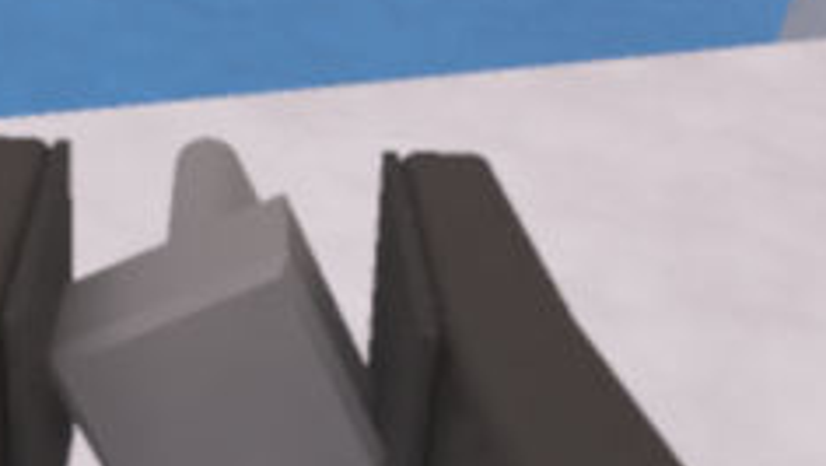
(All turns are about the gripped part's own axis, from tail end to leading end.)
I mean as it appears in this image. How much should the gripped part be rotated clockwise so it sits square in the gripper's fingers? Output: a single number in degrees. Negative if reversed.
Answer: +26
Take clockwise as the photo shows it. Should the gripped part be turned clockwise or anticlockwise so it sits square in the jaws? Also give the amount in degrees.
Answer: 26° clockwise
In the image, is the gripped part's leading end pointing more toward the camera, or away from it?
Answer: Away
